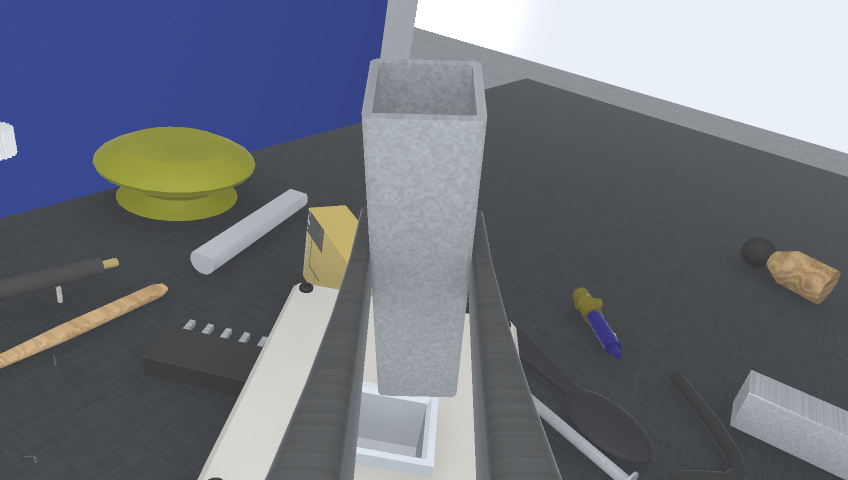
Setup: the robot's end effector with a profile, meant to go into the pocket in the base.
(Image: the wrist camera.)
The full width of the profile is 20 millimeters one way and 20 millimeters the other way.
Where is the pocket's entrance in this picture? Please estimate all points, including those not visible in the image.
[389, 419]
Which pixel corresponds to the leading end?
[418, 363]
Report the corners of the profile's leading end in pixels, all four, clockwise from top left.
[382, 331], [455, 333], [456, 397], [377, 395]
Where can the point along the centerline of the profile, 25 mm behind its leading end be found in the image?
[419, 301]
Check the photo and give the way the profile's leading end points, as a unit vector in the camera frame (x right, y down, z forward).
[-0.02, 0.72, 0.69]
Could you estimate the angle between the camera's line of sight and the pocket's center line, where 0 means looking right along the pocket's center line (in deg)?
44
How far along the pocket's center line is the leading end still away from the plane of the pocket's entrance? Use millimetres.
22.1 mm
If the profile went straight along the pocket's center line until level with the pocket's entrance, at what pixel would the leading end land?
[405, 423]
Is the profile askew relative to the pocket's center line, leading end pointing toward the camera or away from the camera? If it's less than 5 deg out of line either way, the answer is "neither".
away
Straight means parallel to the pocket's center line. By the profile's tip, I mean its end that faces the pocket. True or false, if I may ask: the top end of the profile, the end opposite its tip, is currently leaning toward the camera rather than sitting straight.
True
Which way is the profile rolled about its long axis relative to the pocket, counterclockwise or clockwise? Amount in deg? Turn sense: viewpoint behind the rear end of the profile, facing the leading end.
5 deg counterclockwise
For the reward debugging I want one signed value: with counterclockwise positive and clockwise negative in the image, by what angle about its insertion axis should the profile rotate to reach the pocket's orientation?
-5°
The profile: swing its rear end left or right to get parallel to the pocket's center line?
right
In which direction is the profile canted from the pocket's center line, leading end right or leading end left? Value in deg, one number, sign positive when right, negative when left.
6
